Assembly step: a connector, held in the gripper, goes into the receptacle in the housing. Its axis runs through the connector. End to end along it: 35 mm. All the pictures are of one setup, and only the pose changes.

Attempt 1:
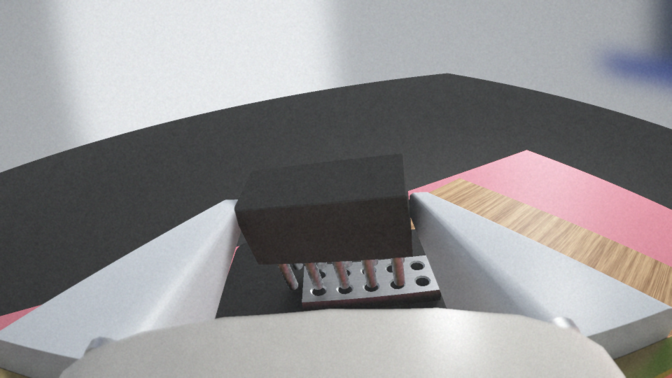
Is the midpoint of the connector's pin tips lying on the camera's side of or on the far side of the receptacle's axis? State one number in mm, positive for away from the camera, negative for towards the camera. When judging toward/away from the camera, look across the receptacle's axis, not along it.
-2.9
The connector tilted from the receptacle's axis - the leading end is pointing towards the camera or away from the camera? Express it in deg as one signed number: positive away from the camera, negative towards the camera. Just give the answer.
11
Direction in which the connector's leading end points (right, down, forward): [0.20, 0.78, 0.59]

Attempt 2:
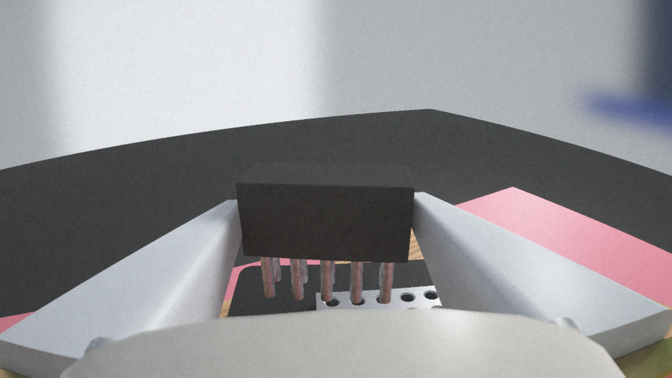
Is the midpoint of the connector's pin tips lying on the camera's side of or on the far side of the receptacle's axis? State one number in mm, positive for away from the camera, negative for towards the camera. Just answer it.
-3.9
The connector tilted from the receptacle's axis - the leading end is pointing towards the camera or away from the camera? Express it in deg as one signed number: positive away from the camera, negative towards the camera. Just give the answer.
0
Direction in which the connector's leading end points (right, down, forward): [0.00, 0.93, 0.36]
